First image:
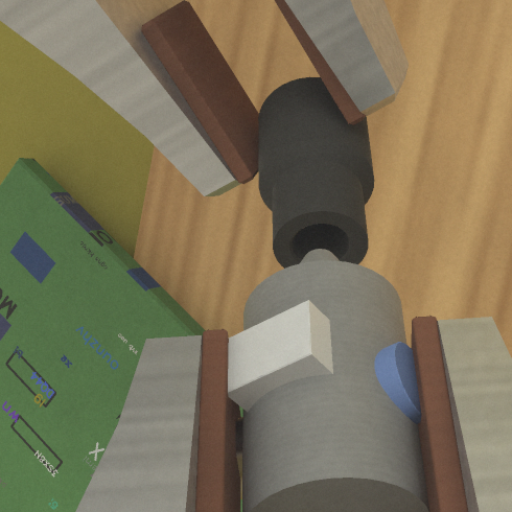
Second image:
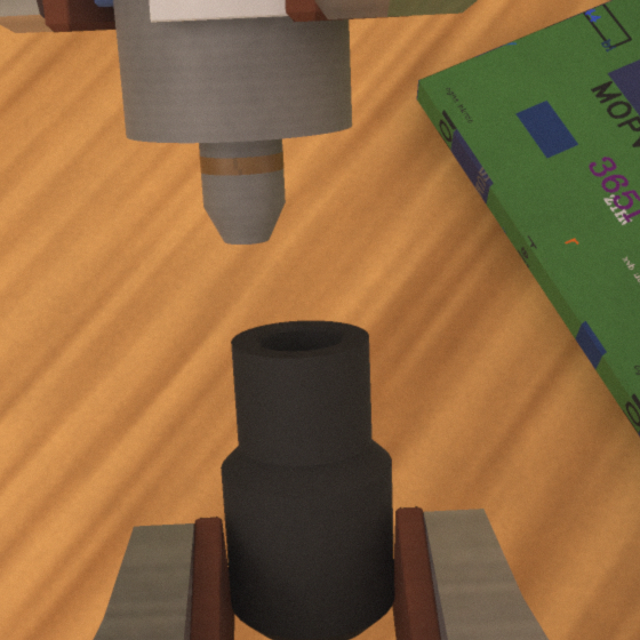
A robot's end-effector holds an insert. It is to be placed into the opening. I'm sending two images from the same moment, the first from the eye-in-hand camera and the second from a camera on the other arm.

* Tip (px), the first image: (319, 259)
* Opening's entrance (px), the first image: (320, 246)
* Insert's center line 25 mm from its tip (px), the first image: (333, 477)
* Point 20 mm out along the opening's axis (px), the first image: (330, 392)
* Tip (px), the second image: (246, 240)
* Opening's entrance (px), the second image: (300, 338)
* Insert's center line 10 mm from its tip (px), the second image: (237, 88)
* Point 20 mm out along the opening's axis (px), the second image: (286, 63)
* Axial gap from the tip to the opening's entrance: 9 mm
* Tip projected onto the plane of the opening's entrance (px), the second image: (254, 363)
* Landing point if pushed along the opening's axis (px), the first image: (315, 200)
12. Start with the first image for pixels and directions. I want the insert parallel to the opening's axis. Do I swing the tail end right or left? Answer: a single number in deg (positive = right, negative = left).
0
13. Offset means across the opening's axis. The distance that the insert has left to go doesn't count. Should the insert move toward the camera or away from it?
away
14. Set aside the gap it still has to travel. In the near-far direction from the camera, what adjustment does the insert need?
Move it farther from the camera.
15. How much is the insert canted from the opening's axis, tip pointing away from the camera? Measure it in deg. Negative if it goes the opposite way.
0
